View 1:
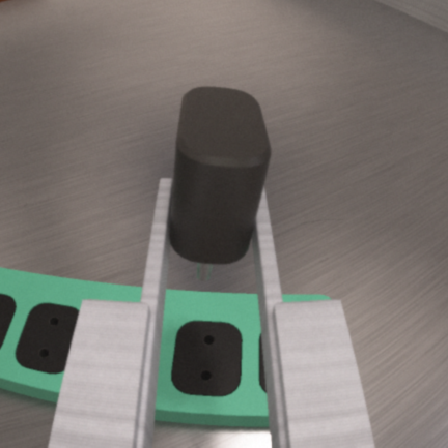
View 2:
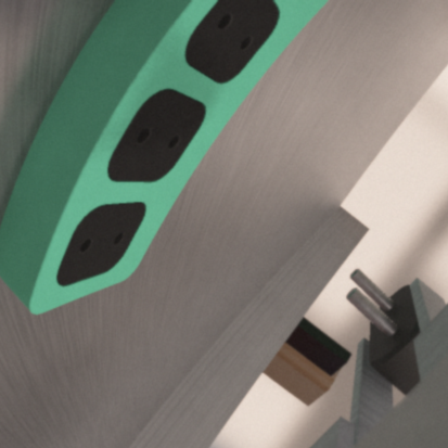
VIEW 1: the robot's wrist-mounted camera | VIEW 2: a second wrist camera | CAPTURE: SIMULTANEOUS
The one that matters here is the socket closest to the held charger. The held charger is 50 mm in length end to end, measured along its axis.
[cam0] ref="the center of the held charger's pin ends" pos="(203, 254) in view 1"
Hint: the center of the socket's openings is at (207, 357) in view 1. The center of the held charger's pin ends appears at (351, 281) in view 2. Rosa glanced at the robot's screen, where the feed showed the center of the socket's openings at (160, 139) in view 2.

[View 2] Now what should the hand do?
Swing the held charger's rear end 4.9° up in the image and 7.3° toward the camera, pivoting on its leading end. Turn it 3.9° clockwise, as seen from its rear end. Move the held charger 1.8 mm down in the image and 4.8 mm toward the camera. Then guide it straight in.
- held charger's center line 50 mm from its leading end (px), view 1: (223, 118)
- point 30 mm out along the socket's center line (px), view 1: (206, 329)
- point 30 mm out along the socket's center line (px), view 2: (229, 193)
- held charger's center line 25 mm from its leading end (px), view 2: (408, 334)
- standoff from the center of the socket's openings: 75.1 mm
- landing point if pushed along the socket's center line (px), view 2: (169, 139)
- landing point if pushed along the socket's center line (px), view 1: (206, 347)
